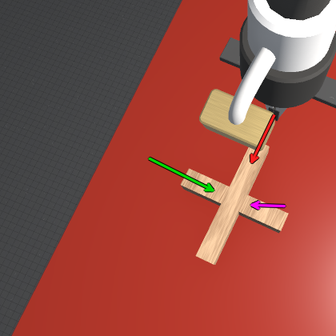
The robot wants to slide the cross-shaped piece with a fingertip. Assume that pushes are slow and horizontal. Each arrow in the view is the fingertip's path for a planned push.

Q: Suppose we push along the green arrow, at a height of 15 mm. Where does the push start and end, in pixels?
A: From (149, 158) to (212, 190)

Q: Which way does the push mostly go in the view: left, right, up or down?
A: right

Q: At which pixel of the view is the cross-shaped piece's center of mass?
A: (234, 201)

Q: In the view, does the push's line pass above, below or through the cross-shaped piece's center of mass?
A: Through it

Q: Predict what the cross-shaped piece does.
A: It slides along with almost no turn.
